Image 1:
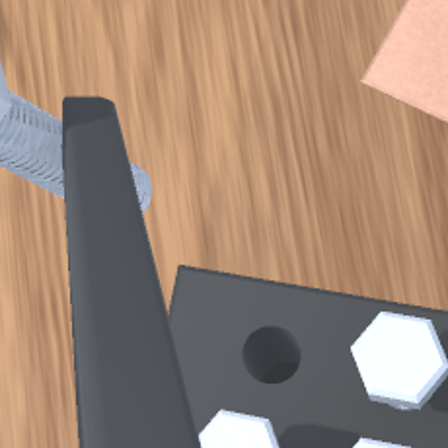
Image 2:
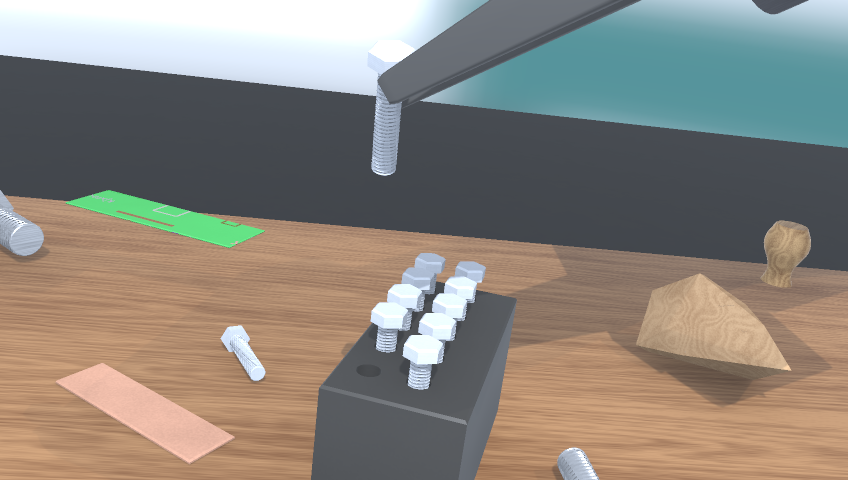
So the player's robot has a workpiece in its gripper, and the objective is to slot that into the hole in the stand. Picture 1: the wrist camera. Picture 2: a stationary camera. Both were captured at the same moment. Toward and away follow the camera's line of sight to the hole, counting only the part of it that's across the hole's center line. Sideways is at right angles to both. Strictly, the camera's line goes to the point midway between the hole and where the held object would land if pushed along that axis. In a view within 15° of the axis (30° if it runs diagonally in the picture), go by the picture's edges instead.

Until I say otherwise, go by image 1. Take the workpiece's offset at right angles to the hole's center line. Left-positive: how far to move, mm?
-5.5 mm
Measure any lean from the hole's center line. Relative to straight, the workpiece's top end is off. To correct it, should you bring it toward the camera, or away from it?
toward
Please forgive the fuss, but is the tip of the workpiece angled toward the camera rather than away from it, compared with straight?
Yes
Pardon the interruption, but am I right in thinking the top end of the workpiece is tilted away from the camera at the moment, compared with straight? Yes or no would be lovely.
Yes
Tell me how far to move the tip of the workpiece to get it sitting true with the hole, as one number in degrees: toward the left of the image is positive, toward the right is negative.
17°
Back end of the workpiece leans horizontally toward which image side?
Left
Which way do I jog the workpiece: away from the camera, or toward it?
toward
